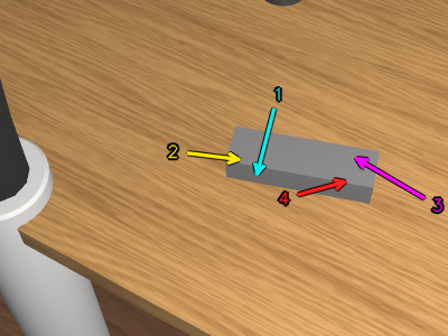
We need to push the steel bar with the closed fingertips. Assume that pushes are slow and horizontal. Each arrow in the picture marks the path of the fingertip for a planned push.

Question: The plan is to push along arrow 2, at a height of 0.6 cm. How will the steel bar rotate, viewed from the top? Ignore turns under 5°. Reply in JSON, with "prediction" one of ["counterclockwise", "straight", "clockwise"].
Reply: {"prediction": "straight"}
